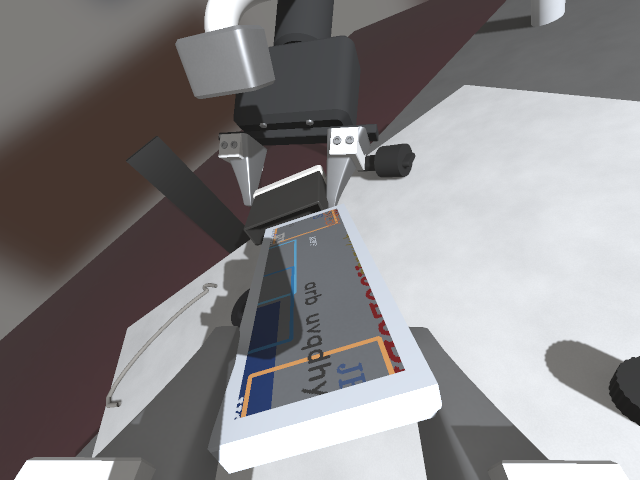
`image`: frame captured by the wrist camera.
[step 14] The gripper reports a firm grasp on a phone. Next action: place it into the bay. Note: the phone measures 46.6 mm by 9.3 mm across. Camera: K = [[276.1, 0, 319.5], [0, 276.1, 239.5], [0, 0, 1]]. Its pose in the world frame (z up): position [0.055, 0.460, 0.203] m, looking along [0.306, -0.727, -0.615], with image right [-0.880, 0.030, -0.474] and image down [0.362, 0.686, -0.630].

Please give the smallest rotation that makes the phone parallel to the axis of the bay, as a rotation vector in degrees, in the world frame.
[-12, 1, -12]
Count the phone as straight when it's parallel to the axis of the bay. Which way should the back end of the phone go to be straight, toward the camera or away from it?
Away from the camera, by 16.2°.
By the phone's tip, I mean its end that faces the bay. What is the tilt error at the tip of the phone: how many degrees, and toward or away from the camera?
16.2° away from the camera
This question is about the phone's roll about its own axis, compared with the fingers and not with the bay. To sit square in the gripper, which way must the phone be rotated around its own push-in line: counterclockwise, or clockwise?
It must be rotated clockwise, by 17.8 degrees.
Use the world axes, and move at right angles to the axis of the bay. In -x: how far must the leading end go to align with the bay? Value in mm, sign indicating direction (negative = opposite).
-17.6
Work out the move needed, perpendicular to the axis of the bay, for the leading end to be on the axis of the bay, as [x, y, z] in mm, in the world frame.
[17.6, 0.0, -2.2]
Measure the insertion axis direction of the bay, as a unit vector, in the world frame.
[-0.01, -1.00, -0.06]
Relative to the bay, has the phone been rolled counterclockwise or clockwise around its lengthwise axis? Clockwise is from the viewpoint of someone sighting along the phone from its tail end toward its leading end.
Clockwise
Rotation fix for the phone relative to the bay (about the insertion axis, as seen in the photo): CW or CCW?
CCW
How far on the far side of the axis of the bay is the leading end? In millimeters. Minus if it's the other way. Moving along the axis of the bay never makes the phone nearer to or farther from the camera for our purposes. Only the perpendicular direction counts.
-12.3
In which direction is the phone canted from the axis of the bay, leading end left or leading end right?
Left
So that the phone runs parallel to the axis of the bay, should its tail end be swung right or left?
Left
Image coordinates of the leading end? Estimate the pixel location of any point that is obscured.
(307, 223)
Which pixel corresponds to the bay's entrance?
(285, 225)
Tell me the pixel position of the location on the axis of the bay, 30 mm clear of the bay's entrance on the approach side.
(279, 258)
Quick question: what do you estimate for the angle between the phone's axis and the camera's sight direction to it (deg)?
21.3°
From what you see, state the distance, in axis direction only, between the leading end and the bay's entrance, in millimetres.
11.4 mm
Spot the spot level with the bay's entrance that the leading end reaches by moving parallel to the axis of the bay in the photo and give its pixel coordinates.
(307, 211)
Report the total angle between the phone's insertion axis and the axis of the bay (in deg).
16.3°
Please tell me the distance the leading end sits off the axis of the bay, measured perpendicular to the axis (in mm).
17.7 mm
